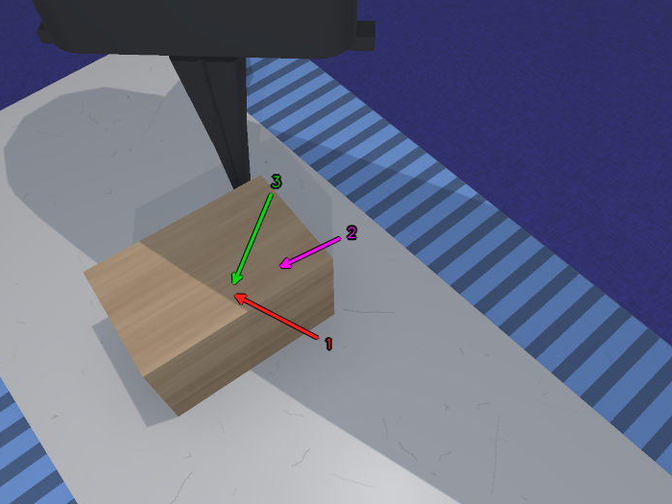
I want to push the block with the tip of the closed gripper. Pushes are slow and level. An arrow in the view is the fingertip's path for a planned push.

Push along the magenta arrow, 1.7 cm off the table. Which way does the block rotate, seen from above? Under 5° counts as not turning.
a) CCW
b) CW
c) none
c
